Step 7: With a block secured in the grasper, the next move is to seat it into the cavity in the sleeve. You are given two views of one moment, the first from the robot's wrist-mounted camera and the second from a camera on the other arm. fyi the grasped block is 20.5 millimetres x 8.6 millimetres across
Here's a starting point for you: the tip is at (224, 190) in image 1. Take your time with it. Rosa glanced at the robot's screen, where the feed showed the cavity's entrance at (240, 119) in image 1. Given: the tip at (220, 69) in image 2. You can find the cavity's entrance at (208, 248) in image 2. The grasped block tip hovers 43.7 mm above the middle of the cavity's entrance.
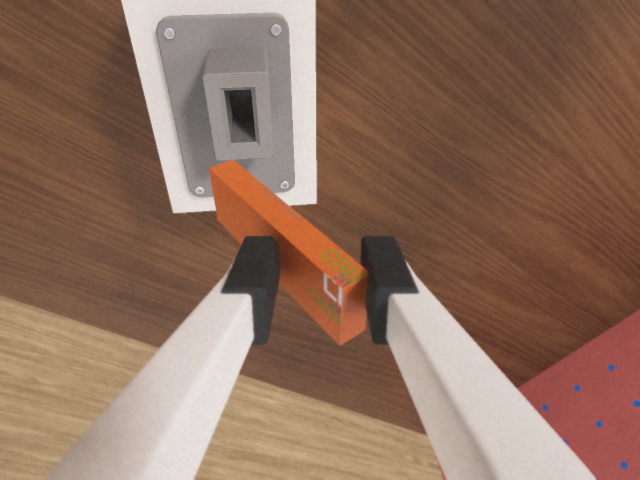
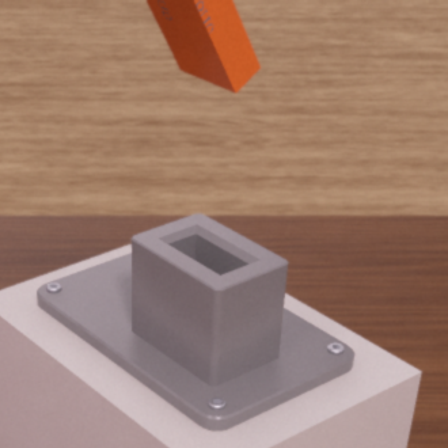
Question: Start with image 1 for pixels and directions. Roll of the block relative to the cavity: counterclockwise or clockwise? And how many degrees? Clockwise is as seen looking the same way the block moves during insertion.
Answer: 0°
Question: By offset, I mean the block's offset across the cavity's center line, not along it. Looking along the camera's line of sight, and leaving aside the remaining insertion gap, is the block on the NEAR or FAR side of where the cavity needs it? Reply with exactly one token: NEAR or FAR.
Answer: FAR
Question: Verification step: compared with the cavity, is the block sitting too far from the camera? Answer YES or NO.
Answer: YES
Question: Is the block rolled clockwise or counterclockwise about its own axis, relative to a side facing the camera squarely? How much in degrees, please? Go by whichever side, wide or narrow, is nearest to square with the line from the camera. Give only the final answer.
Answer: clockwise, 32°
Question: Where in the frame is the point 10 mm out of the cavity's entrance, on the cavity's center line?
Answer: (240, 130)
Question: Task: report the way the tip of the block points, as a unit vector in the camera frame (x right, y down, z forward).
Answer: [-0.61, -0.51, 0.61]
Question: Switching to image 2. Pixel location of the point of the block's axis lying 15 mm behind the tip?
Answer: (197, 19)
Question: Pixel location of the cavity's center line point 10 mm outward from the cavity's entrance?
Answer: (209, 213)
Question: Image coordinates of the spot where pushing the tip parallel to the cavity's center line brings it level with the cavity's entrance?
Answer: (212, 237)
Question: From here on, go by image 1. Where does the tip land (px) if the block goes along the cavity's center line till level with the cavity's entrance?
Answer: (229, 130)
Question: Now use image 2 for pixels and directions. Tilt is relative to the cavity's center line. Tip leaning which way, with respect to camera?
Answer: Away from the camera.
